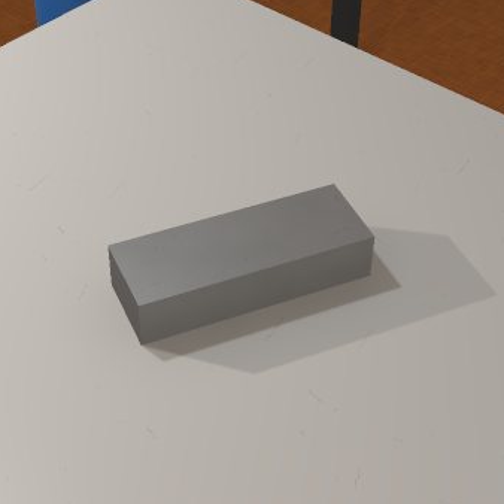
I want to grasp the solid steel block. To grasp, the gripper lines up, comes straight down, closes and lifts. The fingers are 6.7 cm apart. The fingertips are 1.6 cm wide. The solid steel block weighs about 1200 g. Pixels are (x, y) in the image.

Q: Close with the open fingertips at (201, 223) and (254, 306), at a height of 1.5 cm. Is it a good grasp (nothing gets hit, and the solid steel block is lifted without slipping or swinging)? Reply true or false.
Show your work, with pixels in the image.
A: Way in: clear.
The fingers overlap it by 1.2 cm from their tips.
Width at the pads: 4.5 cm
Once gripped, the pads press on it head-on.
Weight: about 1200 g
Center of mass: (242, 260), 0.9 cm horizontally from the middle of where it's gripped
The pads can hold that.
Answer: true
